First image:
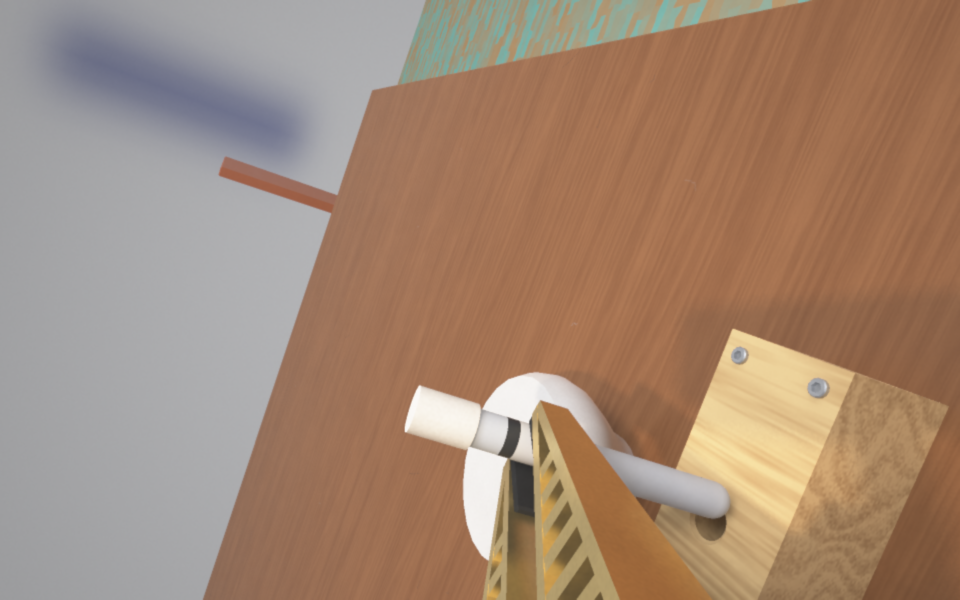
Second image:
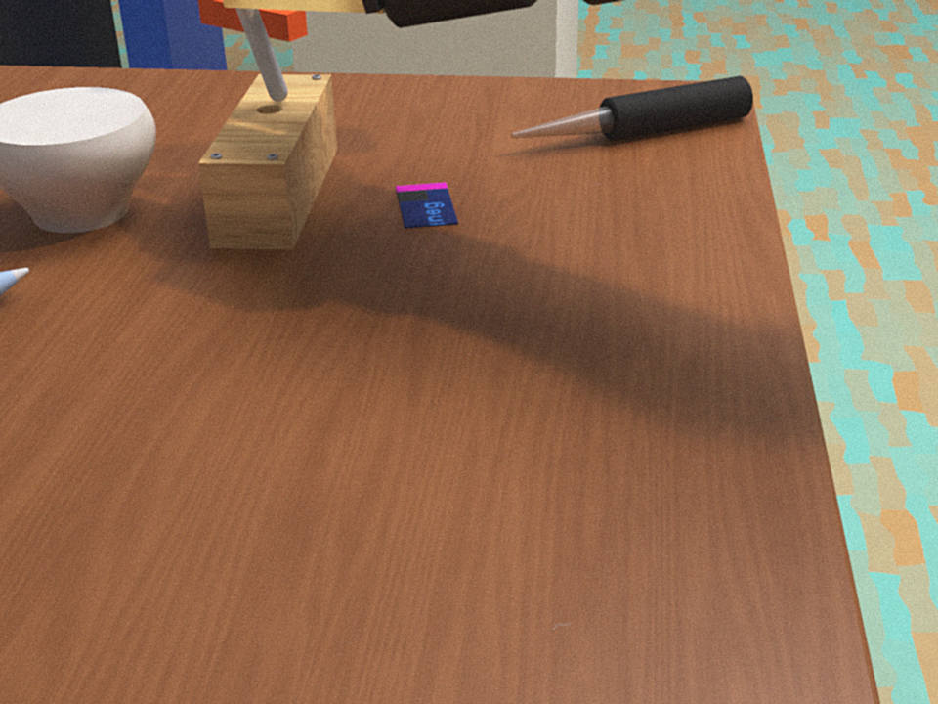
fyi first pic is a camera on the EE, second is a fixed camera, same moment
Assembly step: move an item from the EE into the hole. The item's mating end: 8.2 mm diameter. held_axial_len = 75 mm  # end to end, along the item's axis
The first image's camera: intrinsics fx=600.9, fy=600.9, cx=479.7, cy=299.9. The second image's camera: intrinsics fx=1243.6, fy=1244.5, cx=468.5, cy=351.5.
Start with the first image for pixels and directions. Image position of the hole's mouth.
(707, 520)
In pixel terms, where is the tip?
(726, 503)
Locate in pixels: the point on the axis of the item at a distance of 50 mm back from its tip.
(523, 442)
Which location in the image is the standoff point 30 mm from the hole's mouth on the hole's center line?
(608, 505)
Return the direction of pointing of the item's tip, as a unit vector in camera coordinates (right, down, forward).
[0.93, 0.32, 0.18]
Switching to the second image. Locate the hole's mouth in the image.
(269, 109)
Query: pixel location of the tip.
(281, 100)
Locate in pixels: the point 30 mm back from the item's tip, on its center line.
(255, 31)
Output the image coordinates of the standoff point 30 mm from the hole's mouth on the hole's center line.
(261, 37)
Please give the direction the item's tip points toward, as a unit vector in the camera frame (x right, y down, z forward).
[0.28, 0.84, 0.47]
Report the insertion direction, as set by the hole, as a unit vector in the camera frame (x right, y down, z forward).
[0.02, 0.86, 0.52]
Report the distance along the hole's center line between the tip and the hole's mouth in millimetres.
1.5 mm
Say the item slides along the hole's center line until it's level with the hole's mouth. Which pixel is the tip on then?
(281, 104)
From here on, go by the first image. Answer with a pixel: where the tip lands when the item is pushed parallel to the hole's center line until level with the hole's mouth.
(730, 504)
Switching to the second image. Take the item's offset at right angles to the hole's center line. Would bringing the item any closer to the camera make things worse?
No
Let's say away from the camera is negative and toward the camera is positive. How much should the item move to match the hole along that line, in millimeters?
+5.2 mm
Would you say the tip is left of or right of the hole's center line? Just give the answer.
right
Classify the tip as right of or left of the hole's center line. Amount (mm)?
right, 5.4 mm
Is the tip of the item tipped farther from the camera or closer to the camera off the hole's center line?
closer
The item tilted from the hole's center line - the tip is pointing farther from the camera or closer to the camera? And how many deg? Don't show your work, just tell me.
closer, 4°
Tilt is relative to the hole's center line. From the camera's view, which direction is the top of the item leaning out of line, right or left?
Left
